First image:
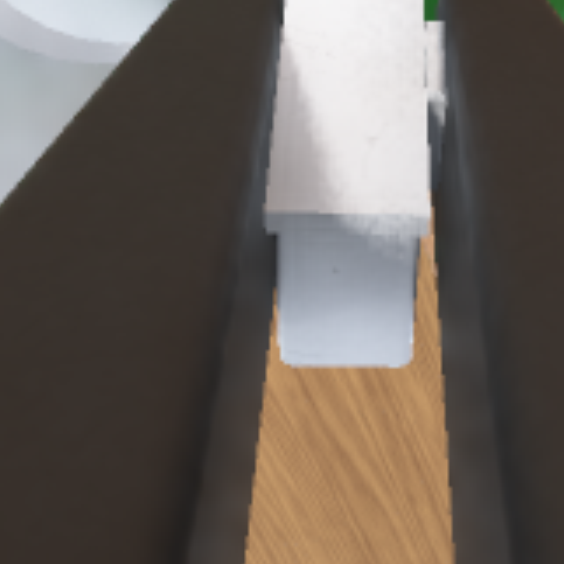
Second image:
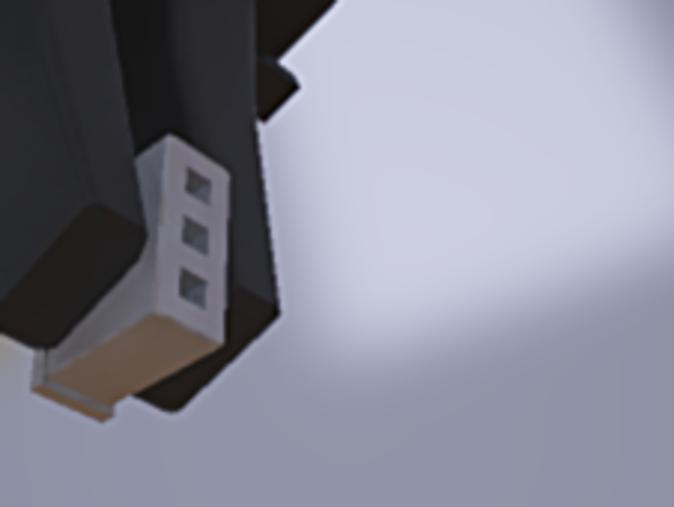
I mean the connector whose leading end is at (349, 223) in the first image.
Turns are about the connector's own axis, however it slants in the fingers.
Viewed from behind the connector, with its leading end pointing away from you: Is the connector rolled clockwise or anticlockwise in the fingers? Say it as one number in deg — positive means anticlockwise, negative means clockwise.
0
